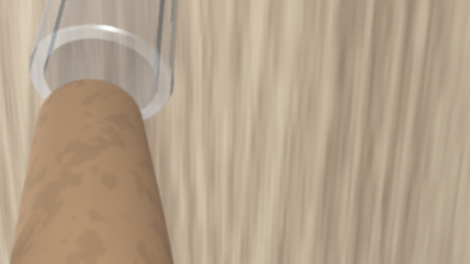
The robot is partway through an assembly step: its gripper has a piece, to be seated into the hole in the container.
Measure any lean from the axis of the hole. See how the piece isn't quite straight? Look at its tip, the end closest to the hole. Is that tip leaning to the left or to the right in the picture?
Left

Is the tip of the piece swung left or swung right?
It's swung left.

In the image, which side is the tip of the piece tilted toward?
Left

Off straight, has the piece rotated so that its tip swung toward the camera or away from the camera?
Away from the camera

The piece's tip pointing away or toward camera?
away

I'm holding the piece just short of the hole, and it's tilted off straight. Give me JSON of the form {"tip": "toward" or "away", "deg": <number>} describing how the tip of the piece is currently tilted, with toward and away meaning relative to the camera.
{"tip": "away", "deg": 21}

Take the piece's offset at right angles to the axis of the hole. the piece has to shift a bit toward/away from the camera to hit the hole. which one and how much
away, 1.5 mm
